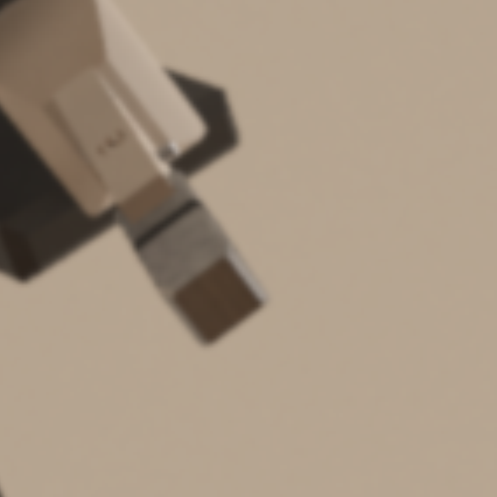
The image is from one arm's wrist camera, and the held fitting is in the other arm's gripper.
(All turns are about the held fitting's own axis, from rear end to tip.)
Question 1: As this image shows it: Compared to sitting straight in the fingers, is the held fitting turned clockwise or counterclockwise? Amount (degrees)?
Counterclockwise, 17°

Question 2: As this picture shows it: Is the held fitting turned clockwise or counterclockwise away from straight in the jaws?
Counterclockwise

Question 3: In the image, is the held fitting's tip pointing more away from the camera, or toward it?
Toward

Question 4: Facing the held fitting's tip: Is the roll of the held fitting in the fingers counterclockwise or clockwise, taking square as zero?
Counterclockwise
